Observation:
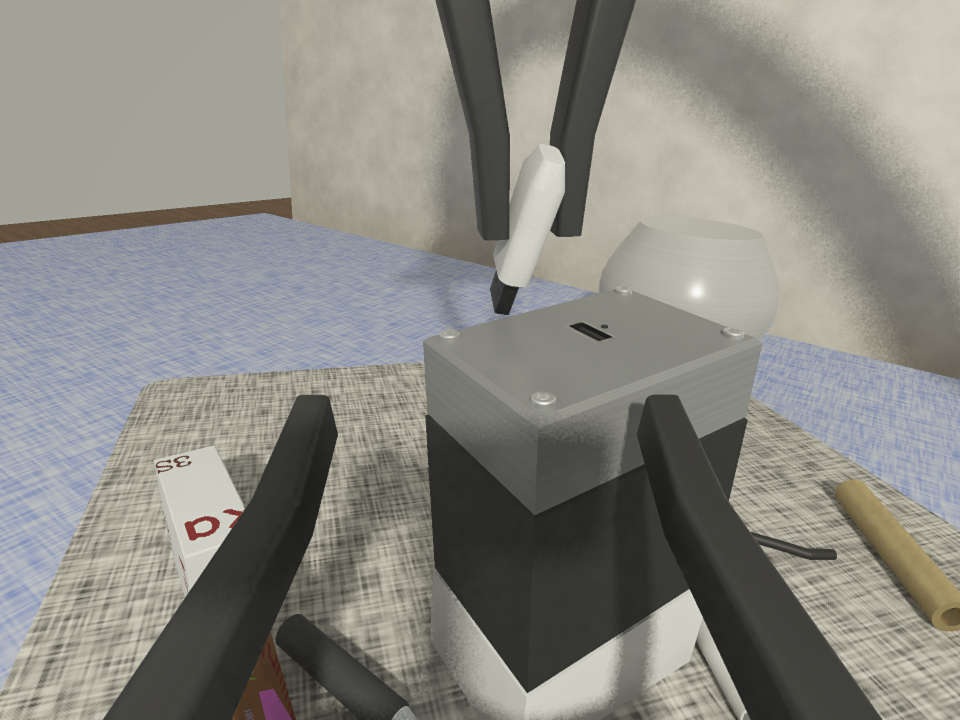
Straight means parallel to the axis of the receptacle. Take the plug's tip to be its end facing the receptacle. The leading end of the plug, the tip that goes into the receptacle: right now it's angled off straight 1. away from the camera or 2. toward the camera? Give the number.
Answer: 1

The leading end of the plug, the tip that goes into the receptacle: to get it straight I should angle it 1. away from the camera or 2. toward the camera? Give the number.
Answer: 2

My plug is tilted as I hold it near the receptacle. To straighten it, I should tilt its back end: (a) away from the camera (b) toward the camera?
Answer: a

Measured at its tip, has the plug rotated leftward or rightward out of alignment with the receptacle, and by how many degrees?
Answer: Leftward, 17°

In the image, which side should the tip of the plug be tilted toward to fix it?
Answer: Right

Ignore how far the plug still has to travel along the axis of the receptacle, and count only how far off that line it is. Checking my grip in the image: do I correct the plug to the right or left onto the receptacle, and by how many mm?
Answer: Right, 26.5 mm

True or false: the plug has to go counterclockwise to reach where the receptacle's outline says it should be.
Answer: True.

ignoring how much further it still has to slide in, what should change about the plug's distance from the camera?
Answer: make it closer

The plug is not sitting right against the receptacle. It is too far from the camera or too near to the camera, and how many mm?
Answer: Too far from the camera, by 14.4 mm.

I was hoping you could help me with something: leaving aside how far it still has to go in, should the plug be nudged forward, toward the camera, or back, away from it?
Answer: forward
